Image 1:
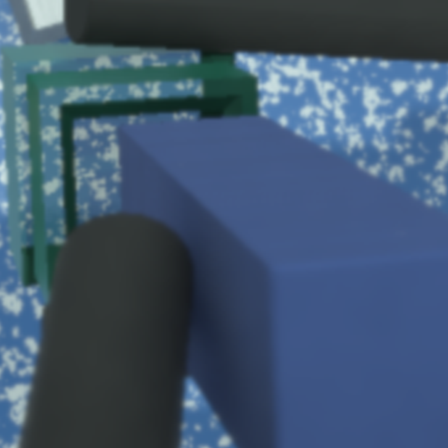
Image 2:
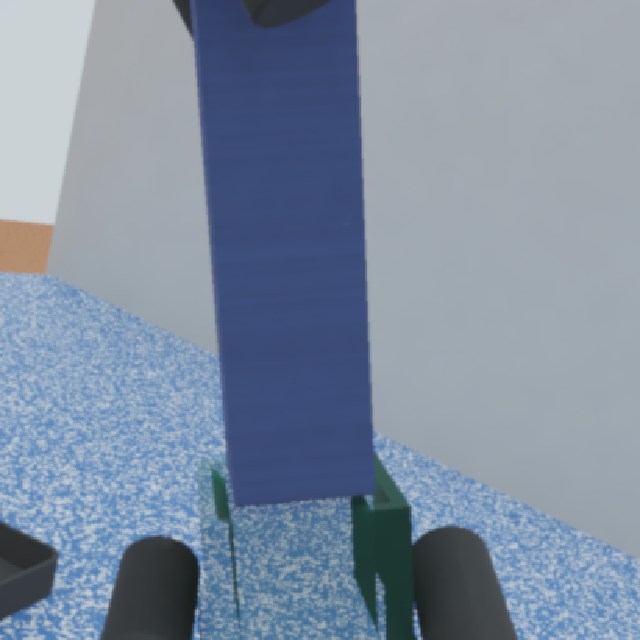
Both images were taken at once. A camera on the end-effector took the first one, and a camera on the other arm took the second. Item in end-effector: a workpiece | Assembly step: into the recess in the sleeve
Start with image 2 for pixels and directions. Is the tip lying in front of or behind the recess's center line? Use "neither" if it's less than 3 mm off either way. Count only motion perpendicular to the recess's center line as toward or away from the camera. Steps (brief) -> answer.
Image 2: tip at [296, 478], recess at [294, 481]
Image 1: tip at [193, 192], recess at [154, 192]
Let g be the gap along the axis, d the offset away from image 2's camera, and s the offset to the right in image 2
s ≈ 0.4 mm
In image 2 it looks 0.4 mm out along the axis: 0.94 g + 0.34 d = 0.4
In image 1 it looks 3.1 mm out along the axis: 0.22 g - 0.7 d - 0.68 s = 3.1
Solving: g = 1.9 mm, d = -4.2 mm
=> in front

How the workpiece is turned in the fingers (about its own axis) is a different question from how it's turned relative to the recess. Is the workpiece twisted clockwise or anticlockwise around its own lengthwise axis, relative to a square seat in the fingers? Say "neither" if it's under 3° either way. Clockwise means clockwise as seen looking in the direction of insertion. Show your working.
Across its tip, its midline runs from [230, 485] to [362, 472]
Square in the fingers, that would run from [230, 485] to [362, 472]
So it's rolled about 0°
=> neither
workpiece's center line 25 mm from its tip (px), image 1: [236, 232]
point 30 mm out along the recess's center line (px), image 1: [200, 240]
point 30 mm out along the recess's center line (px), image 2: [280, 257]
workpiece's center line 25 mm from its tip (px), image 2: [285, 286]
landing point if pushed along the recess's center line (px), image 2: [297, 492]
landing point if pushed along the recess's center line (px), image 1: [190, 190]

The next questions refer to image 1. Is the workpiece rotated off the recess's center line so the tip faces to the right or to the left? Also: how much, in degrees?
0°

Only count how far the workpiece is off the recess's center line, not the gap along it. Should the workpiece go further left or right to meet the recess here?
left

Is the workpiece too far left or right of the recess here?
right
